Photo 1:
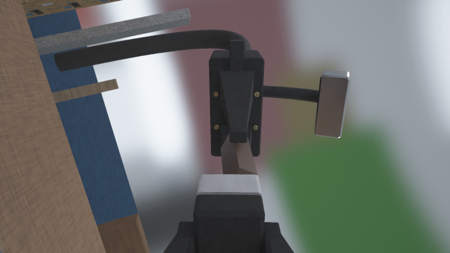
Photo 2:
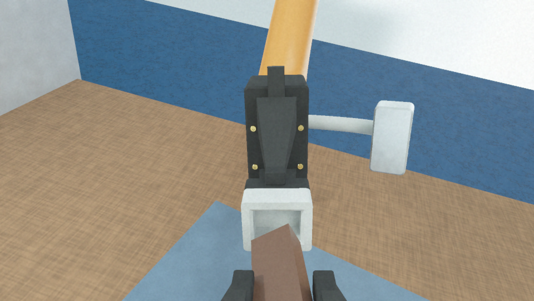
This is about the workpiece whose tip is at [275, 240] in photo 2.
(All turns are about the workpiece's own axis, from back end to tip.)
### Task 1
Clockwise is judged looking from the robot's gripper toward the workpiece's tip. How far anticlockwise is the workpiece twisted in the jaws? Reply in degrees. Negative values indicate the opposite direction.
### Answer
26
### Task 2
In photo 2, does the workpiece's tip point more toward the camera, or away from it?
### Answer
away
